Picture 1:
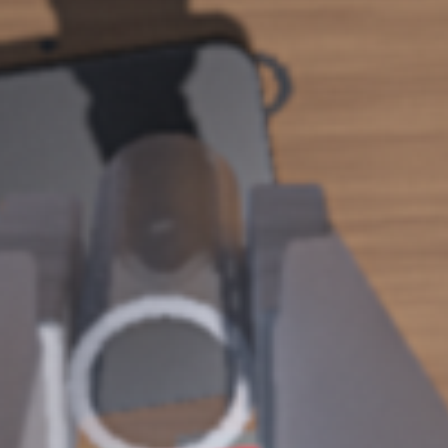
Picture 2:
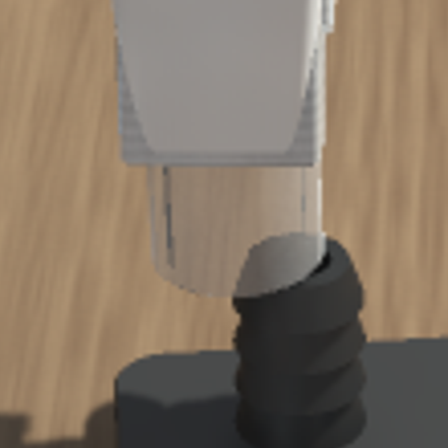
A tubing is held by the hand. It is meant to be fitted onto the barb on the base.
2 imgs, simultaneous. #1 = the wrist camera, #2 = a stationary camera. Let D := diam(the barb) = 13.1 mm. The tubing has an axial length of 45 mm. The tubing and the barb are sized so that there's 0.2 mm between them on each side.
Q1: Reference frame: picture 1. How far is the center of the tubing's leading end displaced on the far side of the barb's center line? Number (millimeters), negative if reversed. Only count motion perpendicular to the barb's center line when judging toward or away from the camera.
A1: -5.9
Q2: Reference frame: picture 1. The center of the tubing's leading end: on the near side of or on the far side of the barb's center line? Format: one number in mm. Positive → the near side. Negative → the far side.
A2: +5.9
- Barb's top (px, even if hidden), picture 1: (165, 248)
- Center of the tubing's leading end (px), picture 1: (168, 201)
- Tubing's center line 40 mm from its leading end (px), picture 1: (163, 358)
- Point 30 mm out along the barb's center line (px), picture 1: (161, 371)
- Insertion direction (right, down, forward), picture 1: [-0.10, -0.26, 0.96]
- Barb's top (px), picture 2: (298, 260)
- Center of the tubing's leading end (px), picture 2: (237, 253)
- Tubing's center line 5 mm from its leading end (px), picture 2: (235, 209)
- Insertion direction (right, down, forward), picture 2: [0.00, 0.91, 0.41]
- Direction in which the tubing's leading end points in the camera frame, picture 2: [0.02, 0.91, 0.41]
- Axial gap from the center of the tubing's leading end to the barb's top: 0.3 mm
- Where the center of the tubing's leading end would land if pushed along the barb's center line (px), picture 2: (237, 256)
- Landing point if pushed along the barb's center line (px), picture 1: (168, 200)
